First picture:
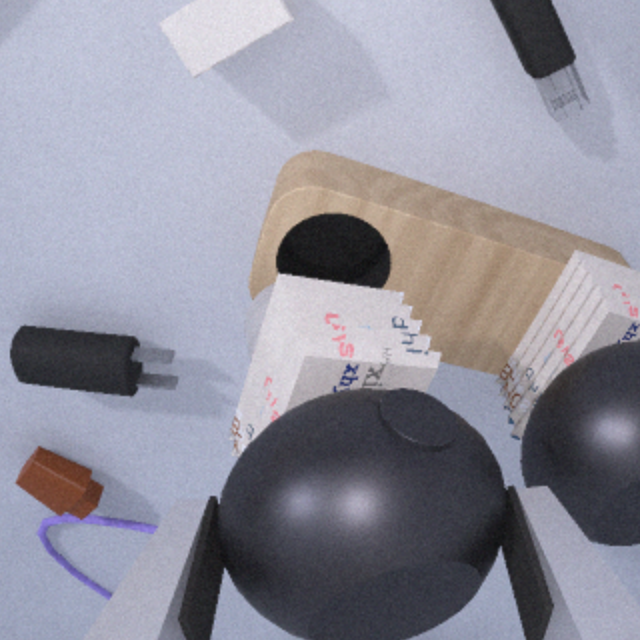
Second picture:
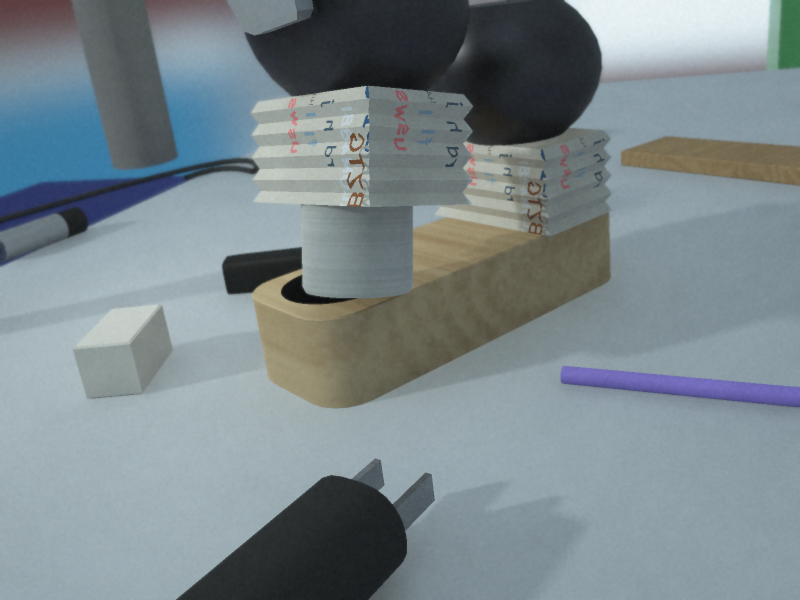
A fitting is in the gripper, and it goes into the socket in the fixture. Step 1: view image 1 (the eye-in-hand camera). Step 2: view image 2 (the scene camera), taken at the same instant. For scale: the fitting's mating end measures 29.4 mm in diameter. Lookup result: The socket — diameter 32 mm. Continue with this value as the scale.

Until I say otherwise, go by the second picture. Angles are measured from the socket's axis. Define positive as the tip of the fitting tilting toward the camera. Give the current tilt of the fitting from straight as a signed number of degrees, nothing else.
12

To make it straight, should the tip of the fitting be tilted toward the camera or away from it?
The tip should be tilted 12° away from the camera.

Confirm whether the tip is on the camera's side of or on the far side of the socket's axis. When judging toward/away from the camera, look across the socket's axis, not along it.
Camera's side

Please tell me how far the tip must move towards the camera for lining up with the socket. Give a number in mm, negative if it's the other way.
-18.8

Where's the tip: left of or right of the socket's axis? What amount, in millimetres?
Right, 5.9 mm

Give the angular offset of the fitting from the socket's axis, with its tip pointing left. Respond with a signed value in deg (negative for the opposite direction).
8

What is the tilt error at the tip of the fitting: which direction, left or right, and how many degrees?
Left, 8°
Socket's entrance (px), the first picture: (333, 264)
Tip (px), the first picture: (294, 319)
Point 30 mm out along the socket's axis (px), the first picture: (332, 331)
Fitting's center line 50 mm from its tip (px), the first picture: (337, 446)
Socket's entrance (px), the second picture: (335, 283)
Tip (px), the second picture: (357, 290)
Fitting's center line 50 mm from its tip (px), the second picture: (356, 99)
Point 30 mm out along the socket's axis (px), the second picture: (319, 182)
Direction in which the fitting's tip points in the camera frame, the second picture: [0.00, 0.99, 0.15]
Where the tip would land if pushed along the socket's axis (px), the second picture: (359, 303)
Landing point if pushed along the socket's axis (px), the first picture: (295, 311)
